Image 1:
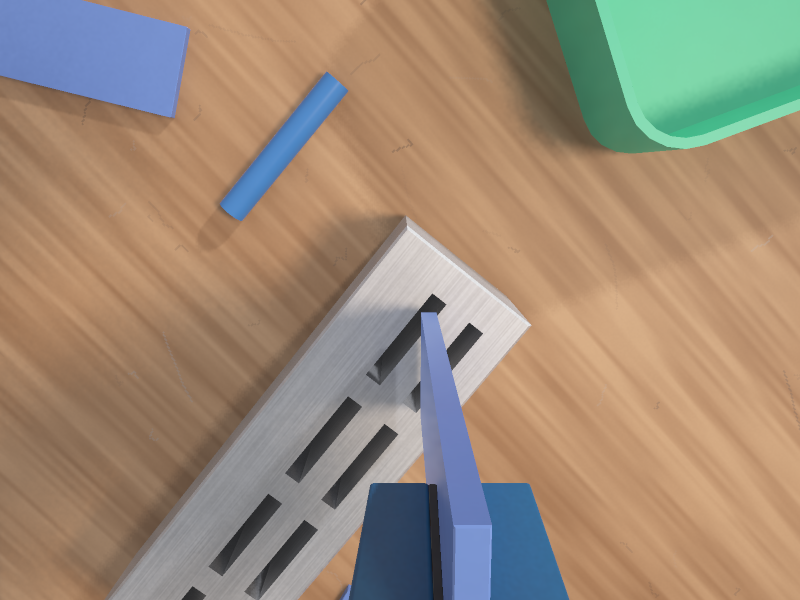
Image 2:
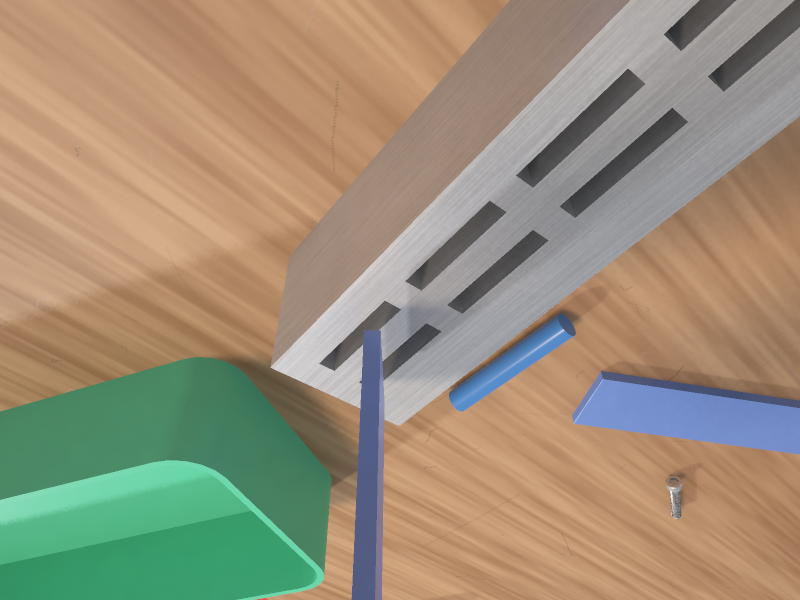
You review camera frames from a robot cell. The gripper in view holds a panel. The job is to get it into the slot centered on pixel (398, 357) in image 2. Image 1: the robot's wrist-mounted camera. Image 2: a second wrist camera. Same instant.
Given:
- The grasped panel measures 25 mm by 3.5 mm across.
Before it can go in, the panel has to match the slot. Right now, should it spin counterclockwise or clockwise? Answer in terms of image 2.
clockwise

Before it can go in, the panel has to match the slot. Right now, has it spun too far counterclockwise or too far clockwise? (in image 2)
counterclockwise

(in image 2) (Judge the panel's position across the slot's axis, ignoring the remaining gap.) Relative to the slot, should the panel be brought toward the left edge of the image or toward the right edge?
It should be brought toward the right edge.

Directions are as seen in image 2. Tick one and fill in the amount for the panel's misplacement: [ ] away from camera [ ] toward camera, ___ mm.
Toward camera, 4 mm
